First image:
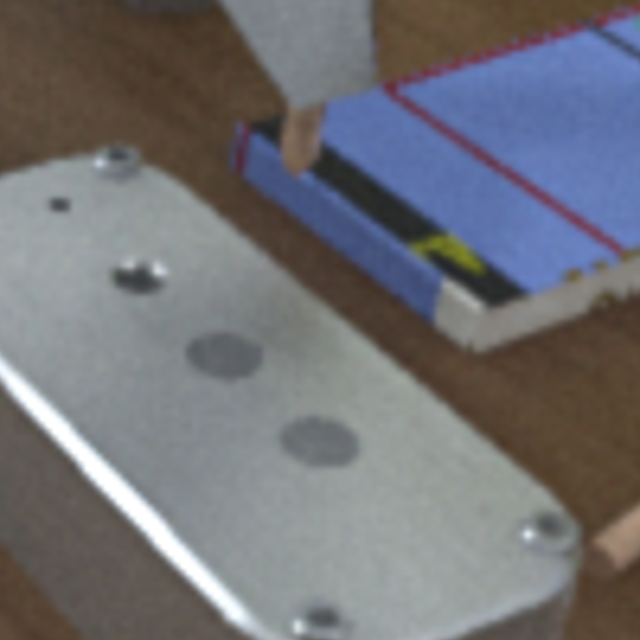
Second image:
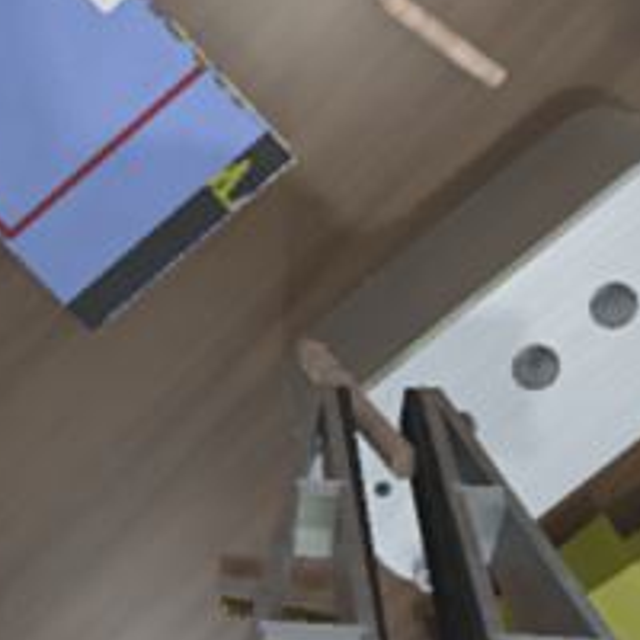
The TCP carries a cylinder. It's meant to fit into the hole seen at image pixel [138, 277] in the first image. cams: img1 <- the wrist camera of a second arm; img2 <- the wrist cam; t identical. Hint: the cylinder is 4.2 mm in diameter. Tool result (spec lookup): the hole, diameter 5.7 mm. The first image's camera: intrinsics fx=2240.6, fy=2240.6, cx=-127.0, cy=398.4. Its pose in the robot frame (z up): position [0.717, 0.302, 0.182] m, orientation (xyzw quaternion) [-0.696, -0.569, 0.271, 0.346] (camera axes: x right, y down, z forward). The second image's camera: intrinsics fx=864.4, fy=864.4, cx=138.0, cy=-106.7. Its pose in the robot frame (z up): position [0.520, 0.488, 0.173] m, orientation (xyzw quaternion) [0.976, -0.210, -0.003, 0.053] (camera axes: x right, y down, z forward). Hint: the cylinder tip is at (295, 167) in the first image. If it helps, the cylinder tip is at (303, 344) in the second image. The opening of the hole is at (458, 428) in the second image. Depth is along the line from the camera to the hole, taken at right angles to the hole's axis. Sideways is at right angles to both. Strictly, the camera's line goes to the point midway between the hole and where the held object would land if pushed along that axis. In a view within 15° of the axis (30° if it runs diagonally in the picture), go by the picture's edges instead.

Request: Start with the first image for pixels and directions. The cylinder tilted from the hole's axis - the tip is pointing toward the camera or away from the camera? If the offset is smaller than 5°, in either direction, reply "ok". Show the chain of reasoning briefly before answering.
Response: If it were straight, the cylinder would be seen about 59° from end-on
It's seen about 42° from end-on
Its back end leans 59 - 42 = 17° toward the camera, so its tip points away from the camera
Answer: away

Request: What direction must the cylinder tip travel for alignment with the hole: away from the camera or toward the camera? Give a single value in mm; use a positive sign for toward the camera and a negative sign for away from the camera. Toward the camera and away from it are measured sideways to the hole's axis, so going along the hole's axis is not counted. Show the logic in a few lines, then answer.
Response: The first image: tip at (295, 167), hole at (138, 277)
The second image: tip at (303, 344), hole at (458, 428)
Let g be the gap along the axis, d the offset away from the first image's camera, and s the offset to the right in the first image
s ≈ 15.7 mm
In the first image it looks 14.4 mm out along the axis: 0.83 g + 0.56 d - 0.02 s = 14.4
In the second image it looks -15.5 mm across the axis (right is positive): -0.89 d + 0.45 s = -15.5
Solving: g = 0.6 mm, d = 25.4 mm
Answer: 25.4
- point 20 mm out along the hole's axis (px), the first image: (156, 116)
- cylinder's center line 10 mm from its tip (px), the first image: (307, 108)
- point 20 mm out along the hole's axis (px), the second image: (514, 532)
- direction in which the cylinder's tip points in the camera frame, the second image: [-0.31, -0.08, 0.95]
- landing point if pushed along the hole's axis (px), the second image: (302, 342)
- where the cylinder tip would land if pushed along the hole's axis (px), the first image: (295, 171)

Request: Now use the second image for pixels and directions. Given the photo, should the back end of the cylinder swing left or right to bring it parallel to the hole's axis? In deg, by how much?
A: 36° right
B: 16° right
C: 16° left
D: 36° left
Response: C
